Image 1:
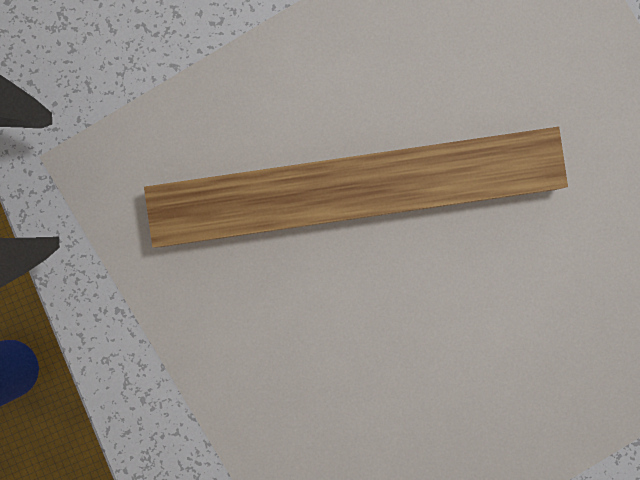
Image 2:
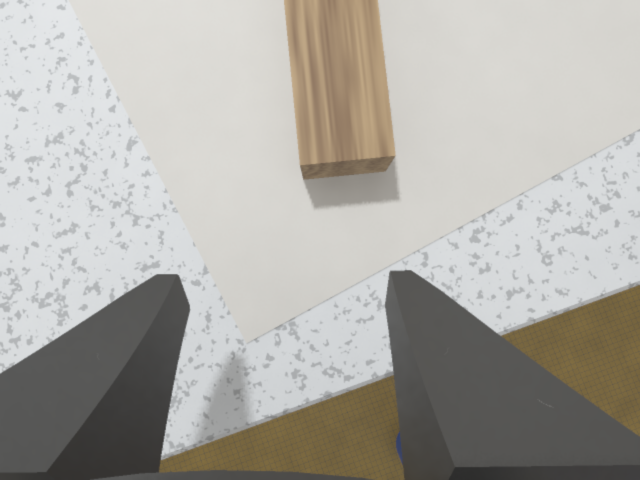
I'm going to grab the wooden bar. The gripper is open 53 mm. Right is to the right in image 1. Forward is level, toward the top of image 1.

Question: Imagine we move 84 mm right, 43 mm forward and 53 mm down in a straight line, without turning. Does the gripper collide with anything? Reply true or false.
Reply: true
